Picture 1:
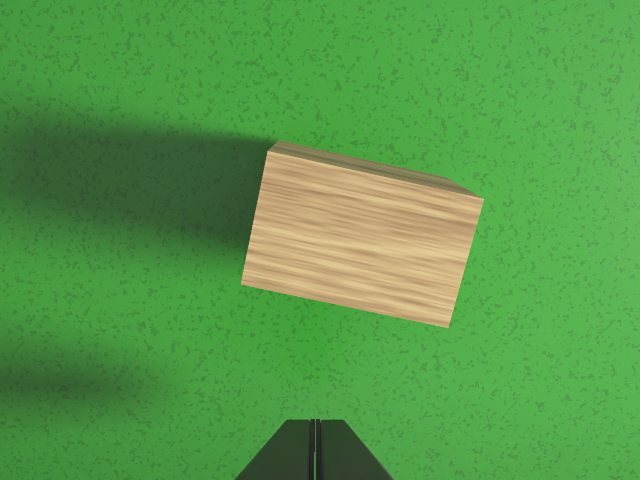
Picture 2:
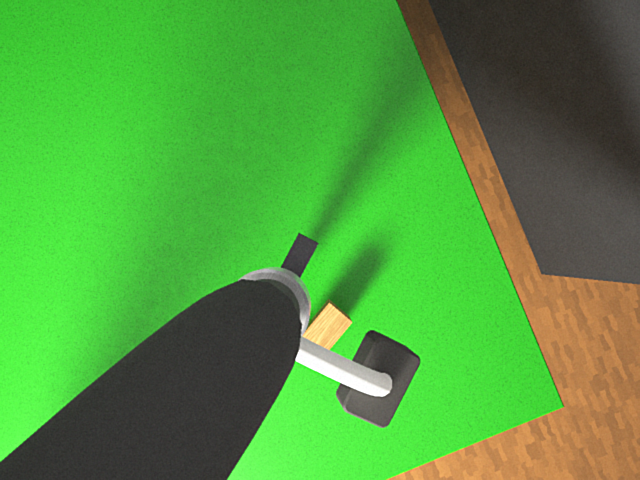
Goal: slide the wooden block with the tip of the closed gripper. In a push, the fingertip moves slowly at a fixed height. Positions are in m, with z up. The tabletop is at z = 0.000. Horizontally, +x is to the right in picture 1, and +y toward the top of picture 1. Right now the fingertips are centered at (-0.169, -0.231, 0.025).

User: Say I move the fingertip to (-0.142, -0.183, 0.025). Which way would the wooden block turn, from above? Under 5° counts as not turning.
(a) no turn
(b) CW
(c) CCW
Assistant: c

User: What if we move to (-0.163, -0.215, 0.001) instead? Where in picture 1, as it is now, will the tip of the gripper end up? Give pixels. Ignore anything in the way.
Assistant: (337, 347)

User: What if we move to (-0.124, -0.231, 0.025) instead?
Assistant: (496, 441)
